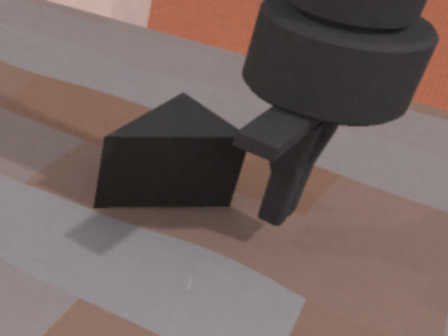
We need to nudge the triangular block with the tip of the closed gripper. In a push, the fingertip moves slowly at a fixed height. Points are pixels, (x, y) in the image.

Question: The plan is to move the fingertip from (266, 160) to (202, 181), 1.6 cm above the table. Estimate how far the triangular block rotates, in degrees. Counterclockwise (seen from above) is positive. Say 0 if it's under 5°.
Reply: -45
